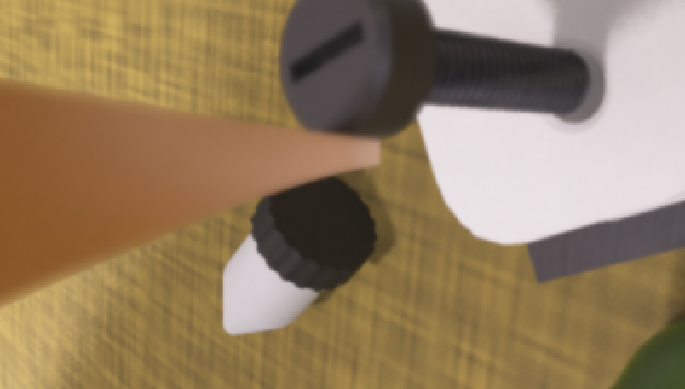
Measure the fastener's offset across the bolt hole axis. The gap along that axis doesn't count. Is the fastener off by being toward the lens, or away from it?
Toward the lens, 1 mm.
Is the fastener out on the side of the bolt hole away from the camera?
No
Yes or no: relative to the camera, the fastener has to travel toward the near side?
No
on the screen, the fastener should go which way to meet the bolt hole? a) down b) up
a
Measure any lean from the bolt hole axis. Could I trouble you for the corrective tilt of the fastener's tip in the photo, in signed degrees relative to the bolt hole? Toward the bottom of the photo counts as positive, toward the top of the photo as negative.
-5.9°
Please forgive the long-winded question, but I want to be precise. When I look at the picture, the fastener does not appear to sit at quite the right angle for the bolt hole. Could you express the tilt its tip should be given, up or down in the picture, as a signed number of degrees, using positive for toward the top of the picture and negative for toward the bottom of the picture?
+5.9°
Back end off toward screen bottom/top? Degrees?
Toward screen top, 5.9°
